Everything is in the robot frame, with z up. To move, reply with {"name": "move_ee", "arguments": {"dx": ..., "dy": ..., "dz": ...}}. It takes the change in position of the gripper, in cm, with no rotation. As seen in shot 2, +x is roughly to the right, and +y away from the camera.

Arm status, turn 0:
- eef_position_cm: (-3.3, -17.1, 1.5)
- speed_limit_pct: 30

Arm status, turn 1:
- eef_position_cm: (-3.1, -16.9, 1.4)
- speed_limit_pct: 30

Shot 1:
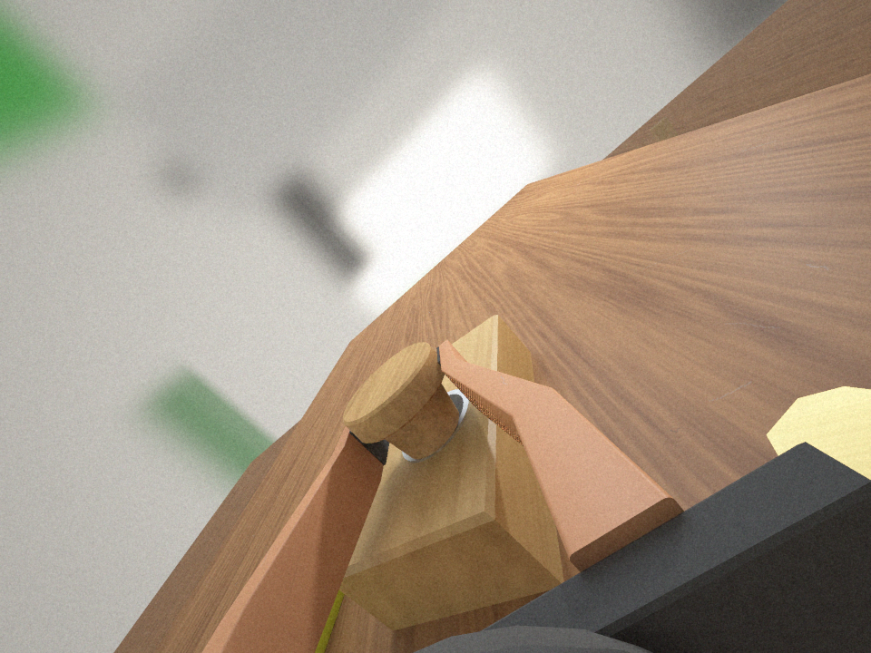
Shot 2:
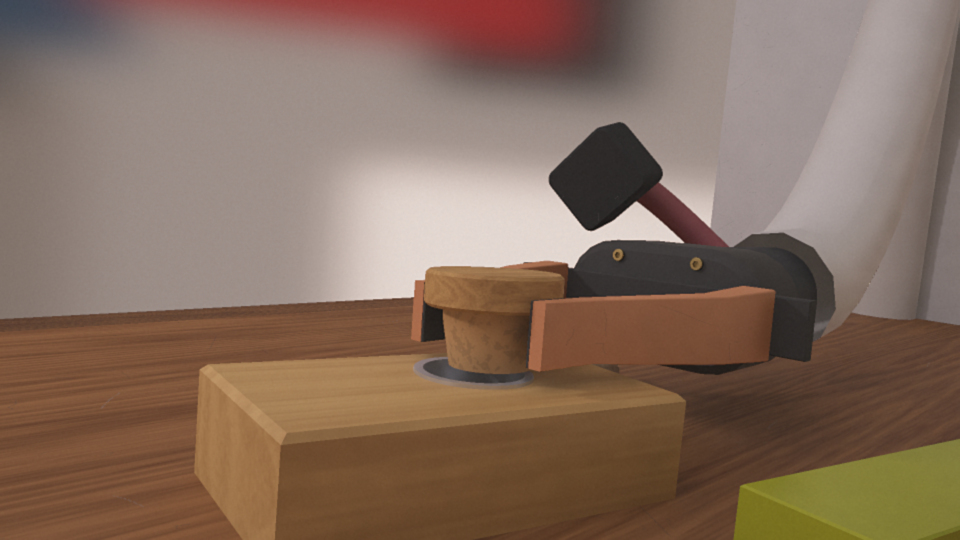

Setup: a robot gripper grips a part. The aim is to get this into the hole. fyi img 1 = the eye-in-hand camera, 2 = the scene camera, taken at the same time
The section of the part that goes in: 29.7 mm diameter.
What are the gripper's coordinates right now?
(-3.1, -16.9, 1.4)

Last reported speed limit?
30%

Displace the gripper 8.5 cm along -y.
{"name": "move_ee", "arguments": {"dx": 0.0, "dy": -8.5, "dz": 0.0}}

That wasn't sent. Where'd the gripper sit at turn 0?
(-3.3, -17.1, 1.5)
